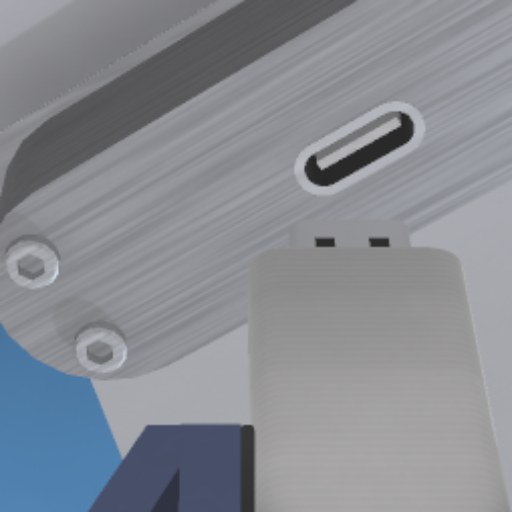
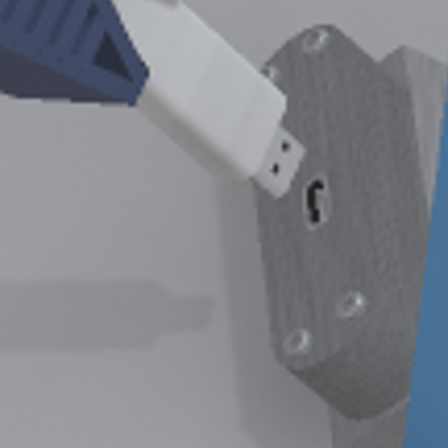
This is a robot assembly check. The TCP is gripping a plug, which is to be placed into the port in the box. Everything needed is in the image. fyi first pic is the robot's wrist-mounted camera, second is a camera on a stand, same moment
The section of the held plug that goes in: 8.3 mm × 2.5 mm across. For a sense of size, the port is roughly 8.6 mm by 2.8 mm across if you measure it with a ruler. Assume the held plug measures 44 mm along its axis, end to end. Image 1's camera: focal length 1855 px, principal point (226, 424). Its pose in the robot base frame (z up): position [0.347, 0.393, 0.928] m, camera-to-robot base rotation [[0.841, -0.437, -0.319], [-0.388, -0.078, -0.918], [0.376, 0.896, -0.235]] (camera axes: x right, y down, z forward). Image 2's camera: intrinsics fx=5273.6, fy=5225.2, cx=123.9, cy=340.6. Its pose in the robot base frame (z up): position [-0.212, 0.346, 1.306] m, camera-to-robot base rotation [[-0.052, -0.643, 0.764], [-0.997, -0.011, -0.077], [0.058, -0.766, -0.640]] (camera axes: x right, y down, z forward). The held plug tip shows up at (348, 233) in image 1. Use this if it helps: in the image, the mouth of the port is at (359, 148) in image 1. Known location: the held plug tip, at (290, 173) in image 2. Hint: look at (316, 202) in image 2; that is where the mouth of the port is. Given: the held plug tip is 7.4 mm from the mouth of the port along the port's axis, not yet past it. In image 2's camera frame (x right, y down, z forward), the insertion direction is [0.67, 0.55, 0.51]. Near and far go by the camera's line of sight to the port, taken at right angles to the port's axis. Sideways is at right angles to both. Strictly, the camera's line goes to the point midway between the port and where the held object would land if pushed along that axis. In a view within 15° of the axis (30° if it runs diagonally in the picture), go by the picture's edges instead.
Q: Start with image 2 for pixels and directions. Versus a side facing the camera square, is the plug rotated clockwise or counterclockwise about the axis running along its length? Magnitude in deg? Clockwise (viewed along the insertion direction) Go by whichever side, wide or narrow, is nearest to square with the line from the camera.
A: Unclear from this view: probably between 7.0° counterclockwise and 37.0° counterclockwise. I'd look again from closer, or from another side.

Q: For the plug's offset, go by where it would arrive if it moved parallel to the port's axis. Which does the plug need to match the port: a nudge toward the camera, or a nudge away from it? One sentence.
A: It needs a nudge away from the camera.

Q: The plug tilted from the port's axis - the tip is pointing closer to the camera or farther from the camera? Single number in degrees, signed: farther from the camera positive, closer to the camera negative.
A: 0.7

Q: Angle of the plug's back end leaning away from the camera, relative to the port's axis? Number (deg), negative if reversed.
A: -0.7

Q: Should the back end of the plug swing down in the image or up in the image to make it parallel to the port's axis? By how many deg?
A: down, 1.2°

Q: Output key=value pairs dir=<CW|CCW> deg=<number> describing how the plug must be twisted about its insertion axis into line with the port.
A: dir=CCW deg=32.7

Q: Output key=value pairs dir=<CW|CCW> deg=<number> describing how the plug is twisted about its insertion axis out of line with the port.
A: dir=CW deg=32.7
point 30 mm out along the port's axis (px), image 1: (383, 383)
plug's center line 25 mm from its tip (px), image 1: (371, 453)
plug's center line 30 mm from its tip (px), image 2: (139, 37)
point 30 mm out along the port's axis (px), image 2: (162, 70)
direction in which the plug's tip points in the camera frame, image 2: [0.65, 0.56, 0.52]
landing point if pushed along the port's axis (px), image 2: (327, 205)
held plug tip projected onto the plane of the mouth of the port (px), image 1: (344, 182)

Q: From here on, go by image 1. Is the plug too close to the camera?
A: No.

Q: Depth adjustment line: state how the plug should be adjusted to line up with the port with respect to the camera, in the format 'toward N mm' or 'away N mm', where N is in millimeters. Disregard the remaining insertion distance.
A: toward 2.6 mm
